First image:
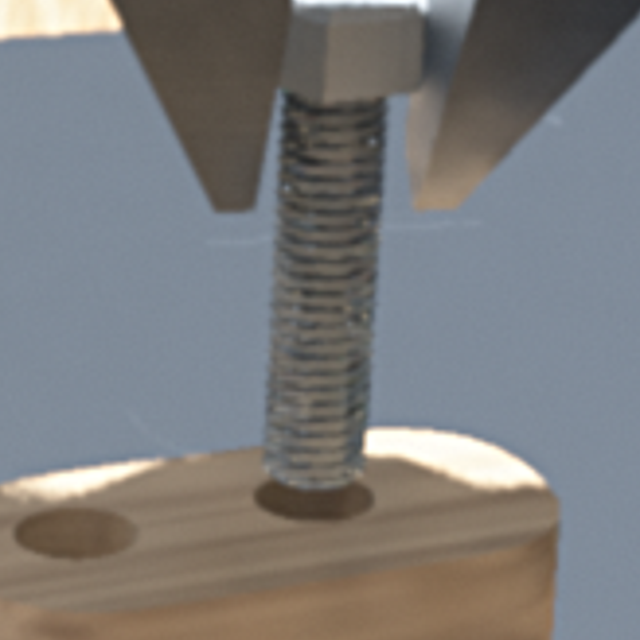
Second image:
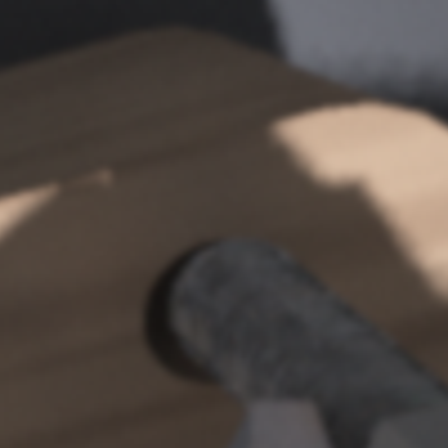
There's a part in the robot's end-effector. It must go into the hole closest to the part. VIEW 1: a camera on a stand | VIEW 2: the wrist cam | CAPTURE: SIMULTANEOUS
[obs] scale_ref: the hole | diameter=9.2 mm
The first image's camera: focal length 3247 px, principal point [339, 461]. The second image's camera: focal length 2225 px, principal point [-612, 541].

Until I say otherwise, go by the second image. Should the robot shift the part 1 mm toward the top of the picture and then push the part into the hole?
No. That move goes the wrong way. Tilt the part's back end 4.7° toward the top of the picture, pivoting on its tip. Shift the part 1 mm toward the bottom of the picture. Then slide it straight in.
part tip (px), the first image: [313, 466]
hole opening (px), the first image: [314, 497]
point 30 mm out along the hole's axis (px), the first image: [327, 115]
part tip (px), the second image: [233, 298]
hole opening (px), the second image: [217, 313]
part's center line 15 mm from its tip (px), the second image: [329, 387]
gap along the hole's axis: 2 mm
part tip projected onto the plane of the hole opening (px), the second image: [222, 290]
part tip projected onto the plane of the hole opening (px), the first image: [312, 490]
